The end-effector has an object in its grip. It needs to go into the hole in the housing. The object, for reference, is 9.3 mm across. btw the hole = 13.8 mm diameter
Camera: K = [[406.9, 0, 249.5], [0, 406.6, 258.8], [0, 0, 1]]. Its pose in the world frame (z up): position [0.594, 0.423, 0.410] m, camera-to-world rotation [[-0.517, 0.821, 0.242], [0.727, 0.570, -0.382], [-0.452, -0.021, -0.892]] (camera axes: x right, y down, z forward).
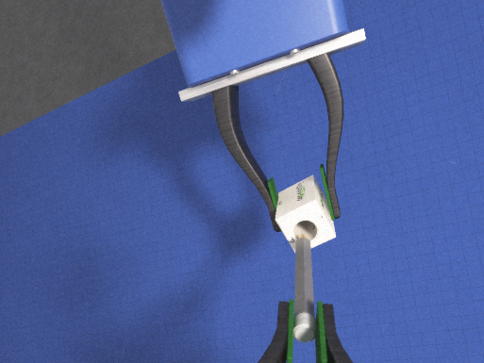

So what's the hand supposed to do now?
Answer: It's lined up and straight, so push it straight in.
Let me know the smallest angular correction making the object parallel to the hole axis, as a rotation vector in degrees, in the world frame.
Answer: [0, 0, 0]
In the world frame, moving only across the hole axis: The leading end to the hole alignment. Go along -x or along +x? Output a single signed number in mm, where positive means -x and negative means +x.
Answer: 1.5
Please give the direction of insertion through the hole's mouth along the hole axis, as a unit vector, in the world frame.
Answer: [-0.24, -0.53, -0.82]
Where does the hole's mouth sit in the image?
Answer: (305, 232)
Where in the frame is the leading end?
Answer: (302, 234)
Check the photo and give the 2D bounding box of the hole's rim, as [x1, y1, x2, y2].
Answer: [293, 221, 317, 242]
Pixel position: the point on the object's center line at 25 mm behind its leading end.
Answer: (303, 253)
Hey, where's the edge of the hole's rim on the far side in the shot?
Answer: (305, 242)
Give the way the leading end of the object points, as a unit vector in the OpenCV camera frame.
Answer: [0.11, -0.48, 0.87]
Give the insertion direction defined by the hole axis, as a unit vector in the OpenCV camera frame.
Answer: [0.11, -0.48, 0.87]
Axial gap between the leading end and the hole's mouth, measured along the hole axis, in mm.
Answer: 0.8 mm
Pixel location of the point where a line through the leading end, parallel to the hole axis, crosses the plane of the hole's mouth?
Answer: (302, 233)
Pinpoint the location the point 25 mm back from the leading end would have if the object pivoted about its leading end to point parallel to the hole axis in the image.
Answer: (303, 253)
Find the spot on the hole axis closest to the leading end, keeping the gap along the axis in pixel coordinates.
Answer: (305, 232)
